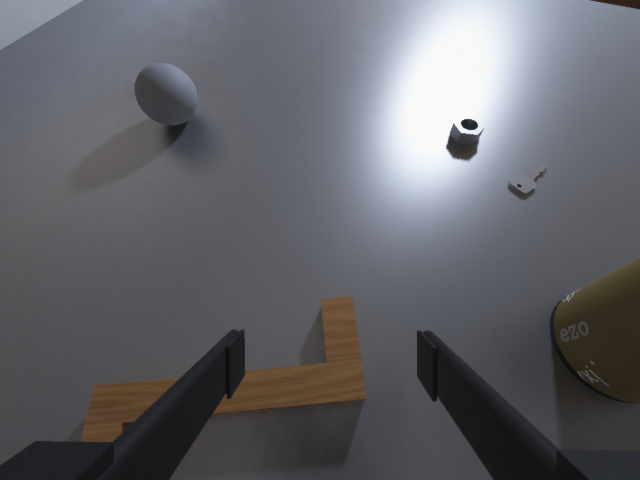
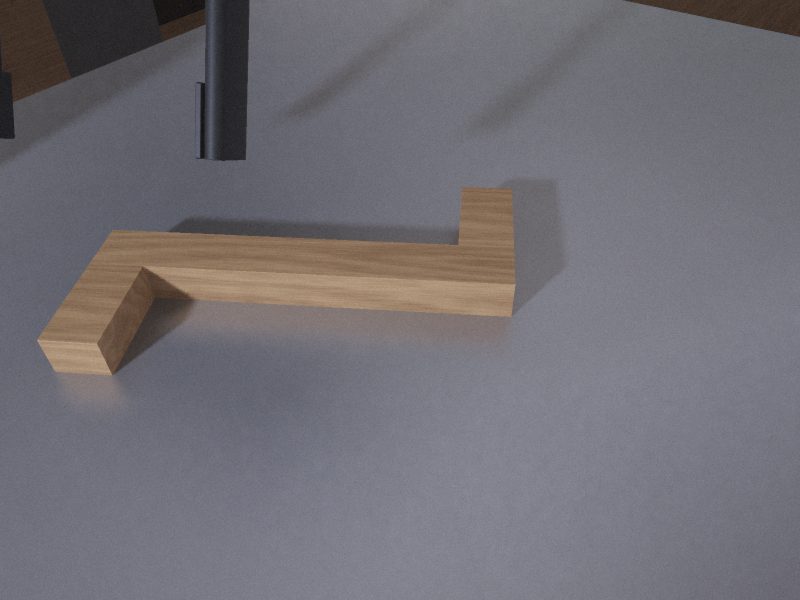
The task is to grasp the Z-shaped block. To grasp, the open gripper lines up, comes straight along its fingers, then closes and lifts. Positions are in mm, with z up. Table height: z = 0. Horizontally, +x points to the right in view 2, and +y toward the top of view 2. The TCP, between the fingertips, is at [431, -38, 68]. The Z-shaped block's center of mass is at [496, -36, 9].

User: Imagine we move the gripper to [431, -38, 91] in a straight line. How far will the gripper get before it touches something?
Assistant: All the way
